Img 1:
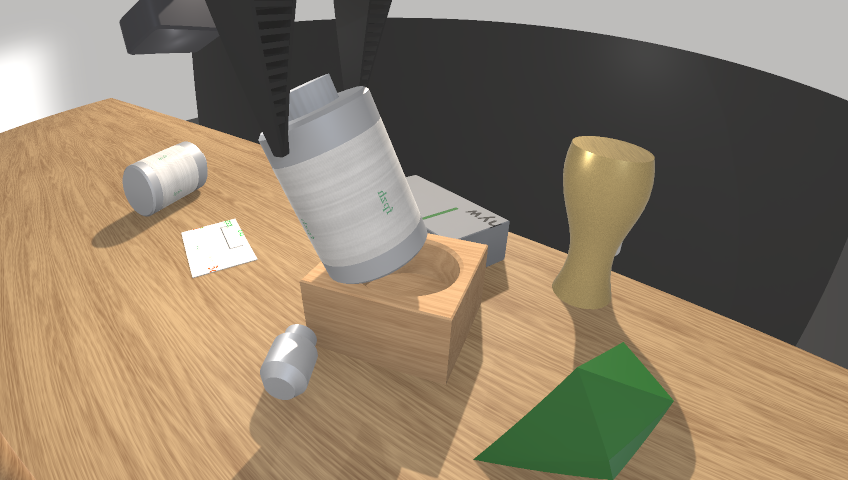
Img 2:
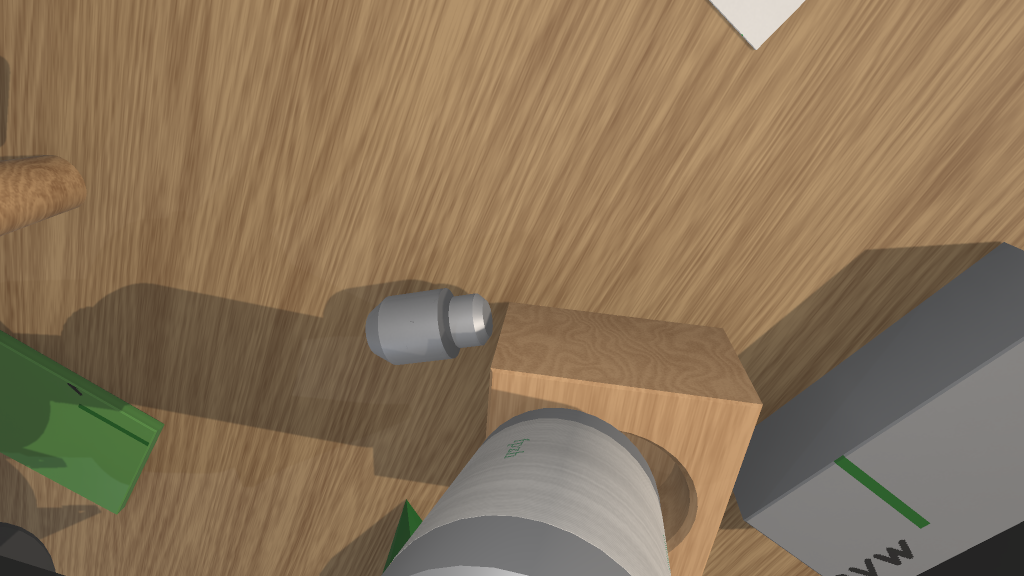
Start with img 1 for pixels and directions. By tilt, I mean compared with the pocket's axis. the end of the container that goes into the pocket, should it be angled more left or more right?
left

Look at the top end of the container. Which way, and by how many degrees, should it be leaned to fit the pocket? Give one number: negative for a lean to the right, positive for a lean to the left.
-21.9°

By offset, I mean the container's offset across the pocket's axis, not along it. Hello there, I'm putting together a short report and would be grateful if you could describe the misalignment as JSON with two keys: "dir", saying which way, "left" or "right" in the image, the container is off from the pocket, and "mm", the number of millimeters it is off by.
{"dir": "left", "mm": 16.0}

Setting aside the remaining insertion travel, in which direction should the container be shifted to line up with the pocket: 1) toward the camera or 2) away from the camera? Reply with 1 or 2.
2
